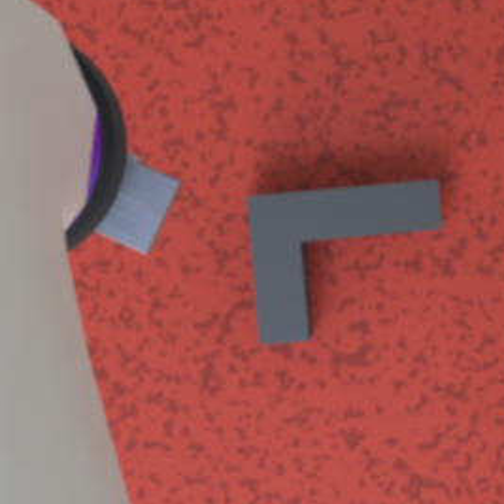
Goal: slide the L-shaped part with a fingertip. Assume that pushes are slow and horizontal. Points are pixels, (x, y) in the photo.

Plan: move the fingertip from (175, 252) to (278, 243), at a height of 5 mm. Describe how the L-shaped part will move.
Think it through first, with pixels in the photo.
In the photo, it goes mostly right.
The center of mass is at (324, 239).
The push's line passes through the center of mass.
Pushing right, through the center of mass, slides it with almost no turn.
Answer: It slides along with almost no turn.
